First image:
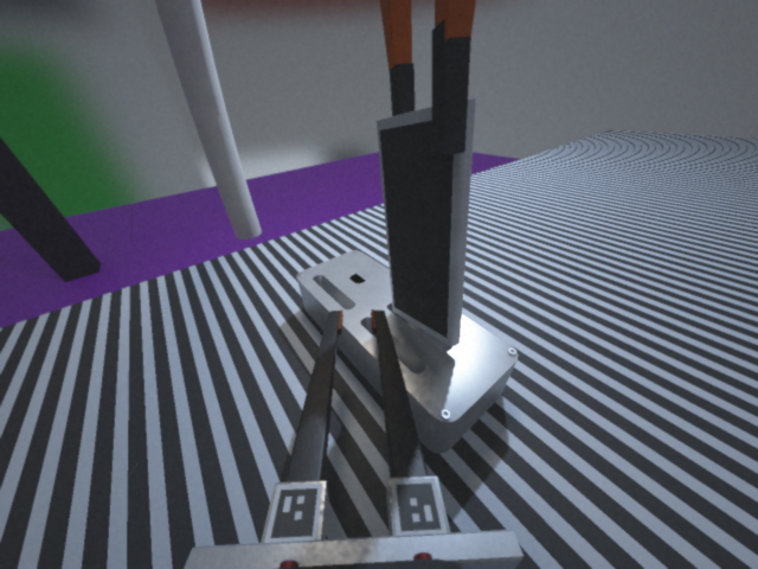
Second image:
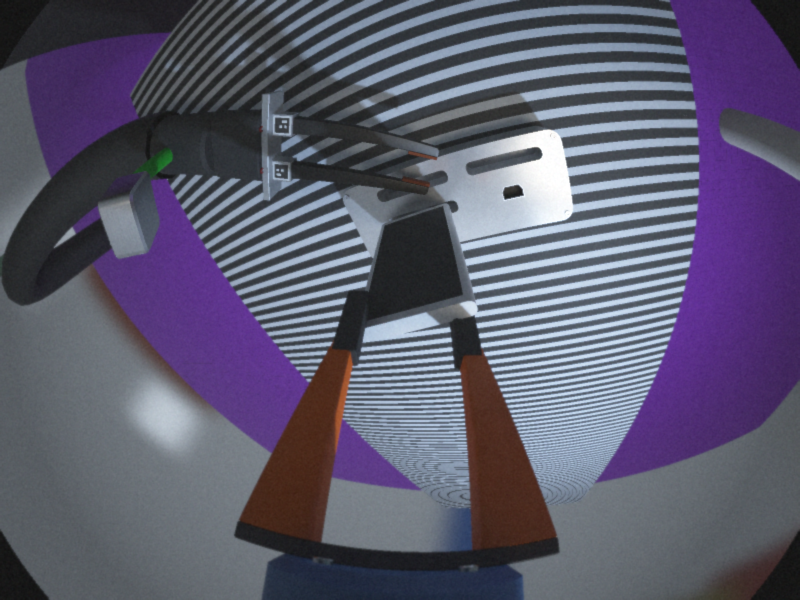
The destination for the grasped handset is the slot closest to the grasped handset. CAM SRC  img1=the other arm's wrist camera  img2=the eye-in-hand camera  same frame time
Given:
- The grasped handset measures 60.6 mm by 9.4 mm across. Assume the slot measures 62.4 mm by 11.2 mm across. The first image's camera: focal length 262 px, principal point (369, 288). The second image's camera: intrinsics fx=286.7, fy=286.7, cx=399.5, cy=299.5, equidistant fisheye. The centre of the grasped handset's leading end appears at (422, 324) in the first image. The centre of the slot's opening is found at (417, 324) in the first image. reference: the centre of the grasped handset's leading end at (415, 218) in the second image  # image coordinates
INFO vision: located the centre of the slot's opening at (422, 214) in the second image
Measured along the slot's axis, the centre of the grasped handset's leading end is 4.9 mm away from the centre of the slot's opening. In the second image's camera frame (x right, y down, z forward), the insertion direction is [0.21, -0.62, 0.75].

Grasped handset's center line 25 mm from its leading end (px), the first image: (422, 294)
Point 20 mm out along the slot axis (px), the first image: (418, 303)
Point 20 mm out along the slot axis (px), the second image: (419, 224)
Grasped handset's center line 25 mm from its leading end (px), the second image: (415, 230)
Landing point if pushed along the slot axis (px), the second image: (416, 216)
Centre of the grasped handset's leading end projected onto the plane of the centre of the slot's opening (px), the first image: (422, 328)
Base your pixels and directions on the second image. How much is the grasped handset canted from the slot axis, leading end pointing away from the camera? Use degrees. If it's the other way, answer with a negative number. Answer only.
4
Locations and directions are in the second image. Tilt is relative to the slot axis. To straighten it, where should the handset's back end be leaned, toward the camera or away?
It should be leaned away from the camera.
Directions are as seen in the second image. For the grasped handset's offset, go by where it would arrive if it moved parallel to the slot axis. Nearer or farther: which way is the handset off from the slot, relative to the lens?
Farther
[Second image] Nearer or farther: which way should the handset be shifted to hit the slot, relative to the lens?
Nearer
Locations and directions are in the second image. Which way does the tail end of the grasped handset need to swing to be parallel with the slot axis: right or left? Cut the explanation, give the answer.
Left
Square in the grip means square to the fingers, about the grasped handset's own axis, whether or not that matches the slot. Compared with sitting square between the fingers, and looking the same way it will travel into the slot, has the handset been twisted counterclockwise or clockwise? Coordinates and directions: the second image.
counterclockwise
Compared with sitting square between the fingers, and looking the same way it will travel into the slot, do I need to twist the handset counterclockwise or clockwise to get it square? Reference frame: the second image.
clockwise
